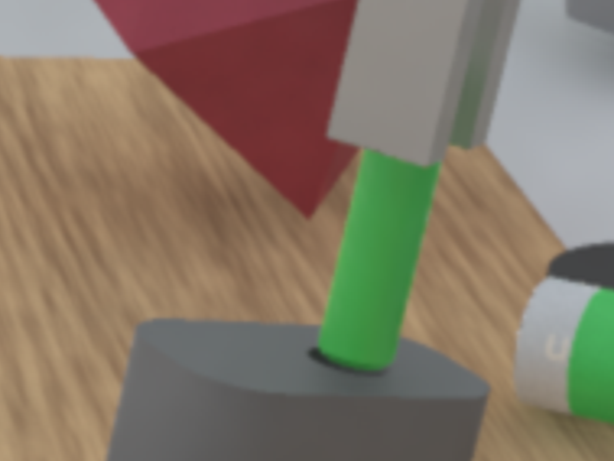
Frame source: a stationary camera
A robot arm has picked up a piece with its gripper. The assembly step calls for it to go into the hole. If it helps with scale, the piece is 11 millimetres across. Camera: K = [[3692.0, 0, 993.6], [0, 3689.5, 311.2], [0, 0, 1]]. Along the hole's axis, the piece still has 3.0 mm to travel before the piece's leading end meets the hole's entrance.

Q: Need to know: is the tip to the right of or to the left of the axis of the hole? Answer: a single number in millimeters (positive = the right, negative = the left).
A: +1
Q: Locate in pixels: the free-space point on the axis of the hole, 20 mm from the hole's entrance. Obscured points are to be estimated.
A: [380, 231]
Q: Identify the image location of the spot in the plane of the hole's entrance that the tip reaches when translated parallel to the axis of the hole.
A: [349, 379]
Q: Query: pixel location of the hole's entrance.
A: [348, 361]
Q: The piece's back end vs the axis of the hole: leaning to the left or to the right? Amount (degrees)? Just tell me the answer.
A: 0.0 deg
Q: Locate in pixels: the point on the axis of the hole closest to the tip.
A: [353, 341]
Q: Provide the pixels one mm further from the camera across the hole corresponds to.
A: 1.8
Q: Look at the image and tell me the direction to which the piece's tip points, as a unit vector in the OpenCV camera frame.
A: [-0.26, 0.94, 0.21]
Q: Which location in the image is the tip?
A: [353, 359]
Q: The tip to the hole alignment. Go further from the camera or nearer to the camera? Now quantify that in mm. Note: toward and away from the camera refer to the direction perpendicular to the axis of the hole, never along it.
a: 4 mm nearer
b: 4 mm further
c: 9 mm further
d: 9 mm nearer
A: c
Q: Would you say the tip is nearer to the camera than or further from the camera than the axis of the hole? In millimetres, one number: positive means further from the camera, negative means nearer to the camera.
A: -9
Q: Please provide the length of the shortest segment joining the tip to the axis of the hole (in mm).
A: 10 mm
